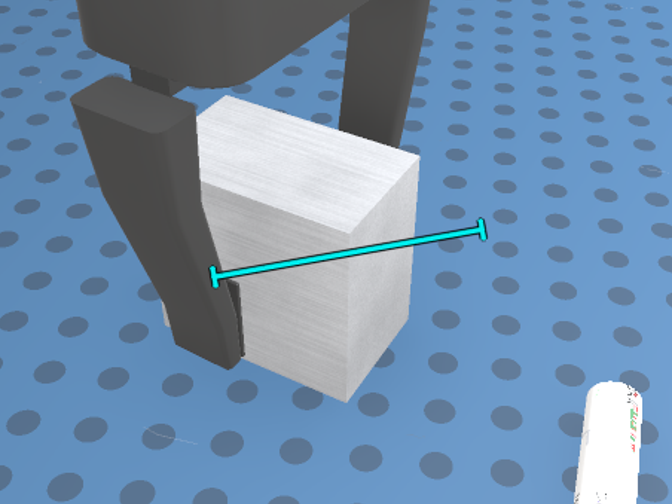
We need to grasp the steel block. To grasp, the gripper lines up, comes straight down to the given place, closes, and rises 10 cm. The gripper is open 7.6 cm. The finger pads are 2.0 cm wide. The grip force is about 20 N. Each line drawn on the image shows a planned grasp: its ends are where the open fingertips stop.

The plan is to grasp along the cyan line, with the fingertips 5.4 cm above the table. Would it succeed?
No
